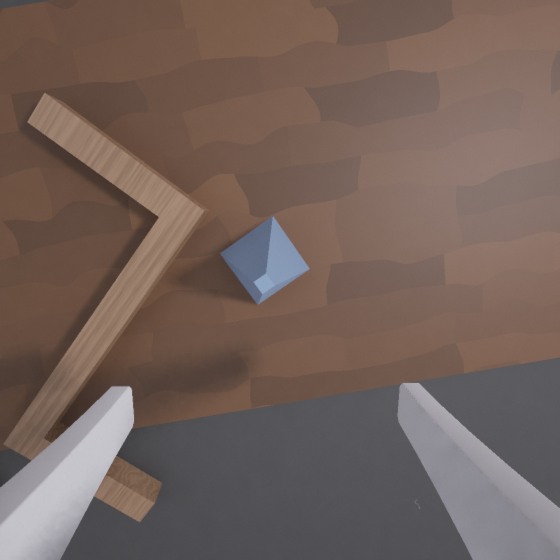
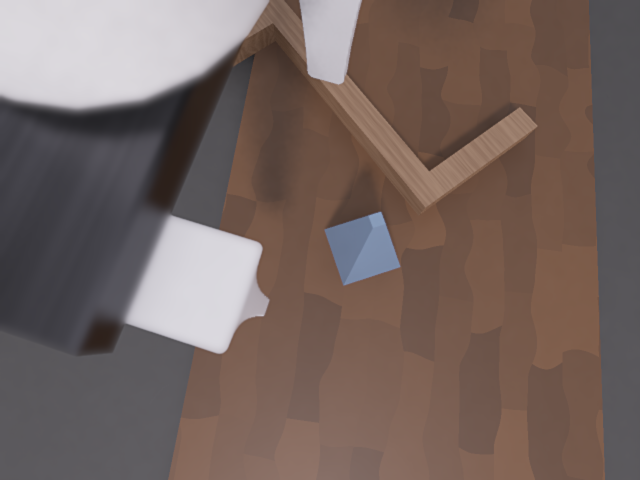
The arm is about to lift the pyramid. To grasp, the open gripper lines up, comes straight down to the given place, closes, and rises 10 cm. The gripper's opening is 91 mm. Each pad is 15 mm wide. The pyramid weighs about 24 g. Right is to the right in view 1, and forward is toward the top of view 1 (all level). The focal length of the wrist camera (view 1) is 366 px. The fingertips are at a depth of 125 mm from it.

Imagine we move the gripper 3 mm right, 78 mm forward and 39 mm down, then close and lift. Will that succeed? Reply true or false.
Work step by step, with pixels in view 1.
Open fingertips: (161, 175) and (385, 177)
Their height above the table: 38 mm
Way in: clear.
Between the pads: nothing. They close 23 mm to the side of it.
Answer: false

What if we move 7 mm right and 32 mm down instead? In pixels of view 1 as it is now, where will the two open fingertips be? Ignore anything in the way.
(177, 363) and (389, 361)

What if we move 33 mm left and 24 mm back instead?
(41, 469) and (302, 464)

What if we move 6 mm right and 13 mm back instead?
(152, 438) and (411, 434)

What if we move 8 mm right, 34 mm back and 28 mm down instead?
(181, 442) and (389, 438)

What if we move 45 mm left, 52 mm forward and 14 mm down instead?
(3, 247) and (268, 247)

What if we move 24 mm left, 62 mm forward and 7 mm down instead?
(49, 218) and (331, 219)

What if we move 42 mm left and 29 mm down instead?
(55, 369) and (276, 367)

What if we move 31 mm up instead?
(88, 469) and (440, 463)
